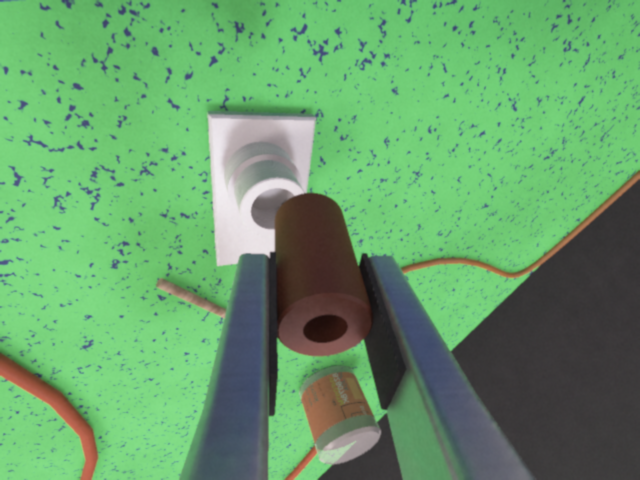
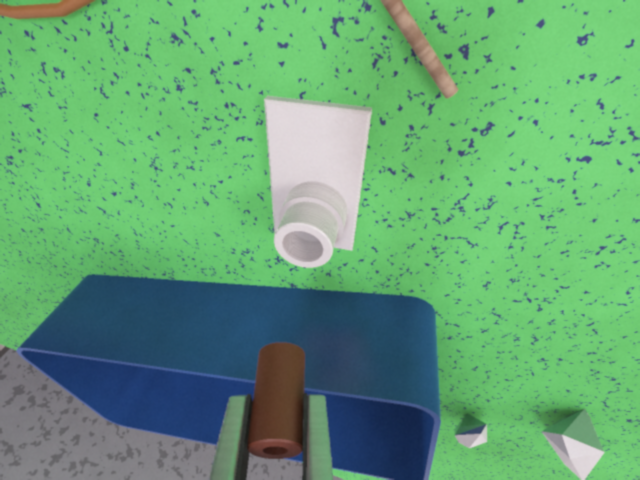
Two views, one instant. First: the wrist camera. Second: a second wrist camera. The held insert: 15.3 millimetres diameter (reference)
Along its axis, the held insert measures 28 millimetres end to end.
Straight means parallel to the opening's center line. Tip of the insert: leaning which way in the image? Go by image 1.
Right

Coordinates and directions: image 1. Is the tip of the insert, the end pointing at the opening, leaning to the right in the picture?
Yes

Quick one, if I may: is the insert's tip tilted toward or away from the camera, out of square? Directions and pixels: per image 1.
Away

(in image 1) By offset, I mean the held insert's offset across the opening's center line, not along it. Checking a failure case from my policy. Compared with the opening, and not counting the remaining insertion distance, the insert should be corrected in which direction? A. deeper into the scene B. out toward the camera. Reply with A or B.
A
